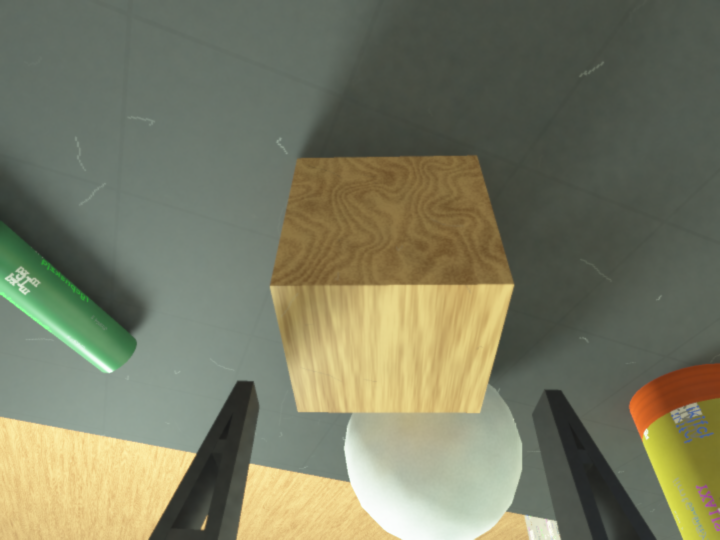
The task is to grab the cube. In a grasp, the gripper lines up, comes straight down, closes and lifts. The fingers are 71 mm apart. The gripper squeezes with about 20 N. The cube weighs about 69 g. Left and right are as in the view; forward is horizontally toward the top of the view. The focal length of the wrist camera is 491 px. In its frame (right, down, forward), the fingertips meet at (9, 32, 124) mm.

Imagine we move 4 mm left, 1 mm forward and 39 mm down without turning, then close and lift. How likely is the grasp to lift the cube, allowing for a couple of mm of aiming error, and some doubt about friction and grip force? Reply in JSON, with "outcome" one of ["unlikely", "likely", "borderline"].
{"outcome": "likely"}

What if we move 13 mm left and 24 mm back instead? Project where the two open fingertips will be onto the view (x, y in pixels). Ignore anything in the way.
(224, 438) and (472, 445)

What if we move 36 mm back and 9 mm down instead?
(278, 430) and (502, 436)

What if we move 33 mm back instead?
(272, 454) and (510, 461)

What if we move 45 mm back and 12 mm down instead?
(282, 437) and (495, 443)

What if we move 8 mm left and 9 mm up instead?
(217, 426) and (513, 434)

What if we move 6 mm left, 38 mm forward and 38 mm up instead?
(131, 480) and (624, 495)

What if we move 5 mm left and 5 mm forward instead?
(233, 383) and (522, 391)
